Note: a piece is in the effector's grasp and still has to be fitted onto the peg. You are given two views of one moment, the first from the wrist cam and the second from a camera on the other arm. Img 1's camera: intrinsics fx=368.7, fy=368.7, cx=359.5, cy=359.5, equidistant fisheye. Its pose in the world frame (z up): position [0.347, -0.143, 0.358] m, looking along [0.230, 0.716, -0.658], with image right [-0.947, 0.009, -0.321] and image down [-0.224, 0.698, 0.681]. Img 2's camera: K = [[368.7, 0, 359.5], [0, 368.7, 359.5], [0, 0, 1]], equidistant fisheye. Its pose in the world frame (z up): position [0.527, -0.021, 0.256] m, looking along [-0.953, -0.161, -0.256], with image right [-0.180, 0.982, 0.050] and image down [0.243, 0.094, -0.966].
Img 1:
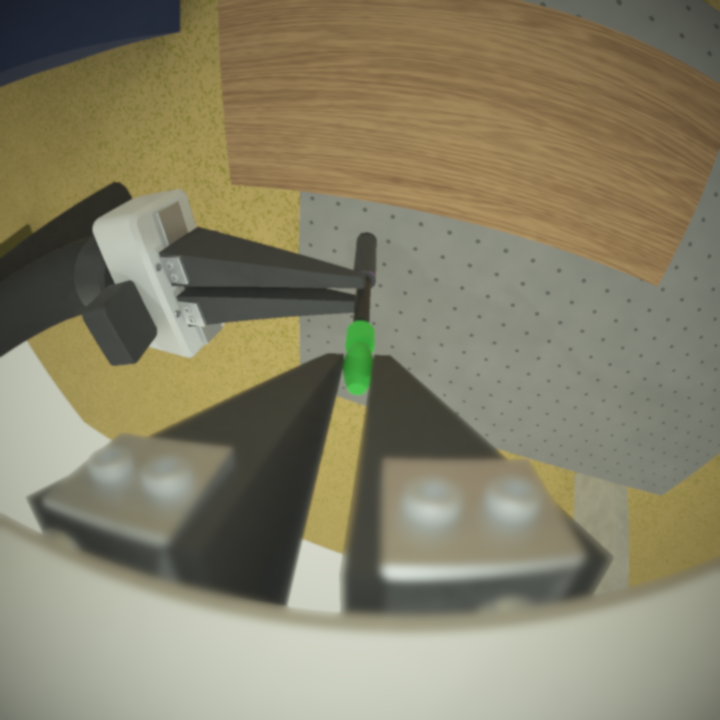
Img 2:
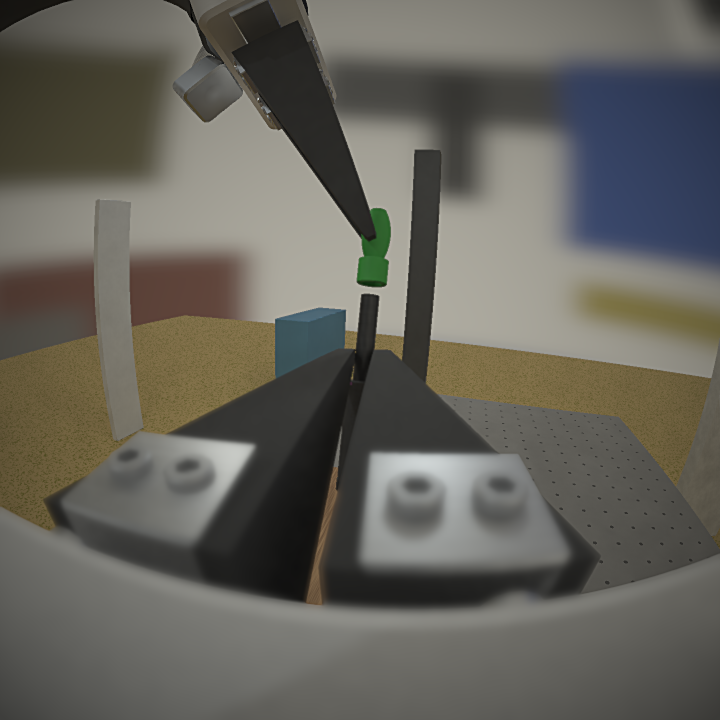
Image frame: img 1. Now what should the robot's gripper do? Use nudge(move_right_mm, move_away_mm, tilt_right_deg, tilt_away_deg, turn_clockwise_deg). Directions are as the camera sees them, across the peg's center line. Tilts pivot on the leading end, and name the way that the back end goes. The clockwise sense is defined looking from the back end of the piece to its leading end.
nudge(-0.1, 0.0, 0, 0, 0)
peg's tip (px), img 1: (361, 324)
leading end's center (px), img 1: (360, 331)
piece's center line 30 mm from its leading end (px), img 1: (357, 386)
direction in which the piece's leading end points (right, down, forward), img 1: [0.05, -0.72, 0.70]
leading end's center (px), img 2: (371, 284)
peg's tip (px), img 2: (370, 295)
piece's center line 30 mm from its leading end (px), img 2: (378, 213)
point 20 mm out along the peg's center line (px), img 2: (375, 246)
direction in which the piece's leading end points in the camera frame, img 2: [-0.10, 1.00, -0.02]
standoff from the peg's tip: 5 mm
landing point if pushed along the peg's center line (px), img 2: (370, 295)
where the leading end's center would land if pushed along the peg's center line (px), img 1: (361, 324)
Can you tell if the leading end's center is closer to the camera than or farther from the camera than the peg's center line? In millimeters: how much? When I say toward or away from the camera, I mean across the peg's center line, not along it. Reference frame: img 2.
0 mm
